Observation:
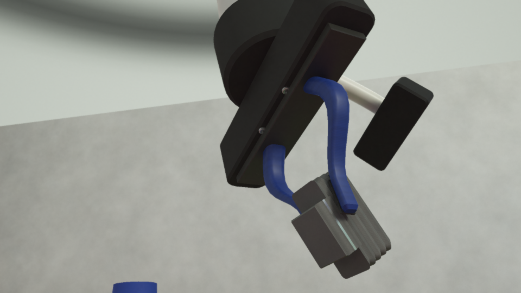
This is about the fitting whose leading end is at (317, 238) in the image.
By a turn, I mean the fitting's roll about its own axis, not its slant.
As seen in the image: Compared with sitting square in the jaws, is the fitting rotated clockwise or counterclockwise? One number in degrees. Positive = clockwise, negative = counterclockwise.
12
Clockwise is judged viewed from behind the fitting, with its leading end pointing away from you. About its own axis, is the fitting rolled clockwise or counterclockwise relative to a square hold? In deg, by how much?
12 deg counterclockwise
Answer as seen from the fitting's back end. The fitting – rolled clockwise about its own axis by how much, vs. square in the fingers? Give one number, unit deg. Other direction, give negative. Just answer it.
-12
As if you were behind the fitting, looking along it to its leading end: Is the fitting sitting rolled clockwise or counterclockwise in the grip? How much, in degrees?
12 deg counterclockwise
